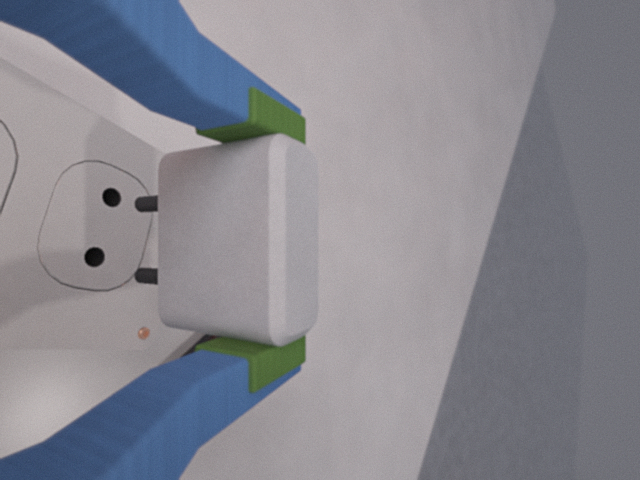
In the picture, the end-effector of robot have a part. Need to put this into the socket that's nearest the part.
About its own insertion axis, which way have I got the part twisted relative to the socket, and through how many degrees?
Counterclockwise, through 16 degrees.

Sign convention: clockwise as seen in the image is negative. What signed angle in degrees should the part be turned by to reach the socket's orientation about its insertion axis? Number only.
-16

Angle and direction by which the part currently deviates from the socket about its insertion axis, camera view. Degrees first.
16° counterclockwise

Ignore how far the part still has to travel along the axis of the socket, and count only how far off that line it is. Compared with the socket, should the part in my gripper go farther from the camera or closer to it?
It should go farther from the camera.

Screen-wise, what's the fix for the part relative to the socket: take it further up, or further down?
Take it further up on the screen.

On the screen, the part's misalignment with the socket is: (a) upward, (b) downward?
(b) downward

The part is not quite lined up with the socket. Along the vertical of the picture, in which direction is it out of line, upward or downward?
Downward
